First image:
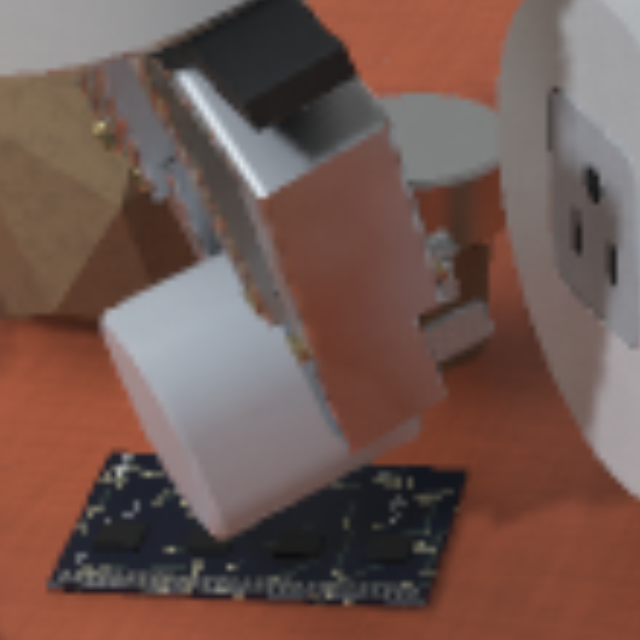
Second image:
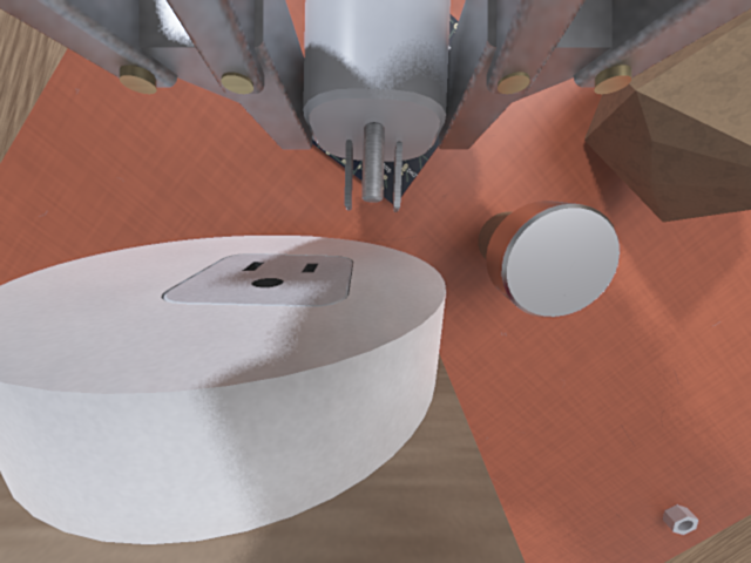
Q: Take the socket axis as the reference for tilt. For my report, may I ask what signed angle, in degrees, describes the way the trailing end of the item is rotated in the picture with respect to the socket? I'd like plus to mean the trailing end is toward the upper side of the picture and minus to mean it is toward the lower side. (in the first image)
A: -13°
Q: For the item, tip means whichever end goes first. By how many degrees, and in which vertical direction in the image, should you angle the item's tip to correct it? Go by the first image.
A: 13° down
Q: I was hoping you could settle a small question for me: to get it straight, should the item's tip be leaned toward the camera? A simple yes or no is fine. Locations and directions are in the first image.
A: No
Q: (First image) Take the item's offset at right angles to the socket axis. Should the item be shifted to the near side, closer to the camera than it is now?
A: Yes
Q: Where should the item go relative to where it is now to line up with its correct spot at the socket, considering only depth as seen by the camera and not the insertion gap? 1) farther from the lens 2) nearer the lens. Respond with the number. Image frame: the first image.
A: 2
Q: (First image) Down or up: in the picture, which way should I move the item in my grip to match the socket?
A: up
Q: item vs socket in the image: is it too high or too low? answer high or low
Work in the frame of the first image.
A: low
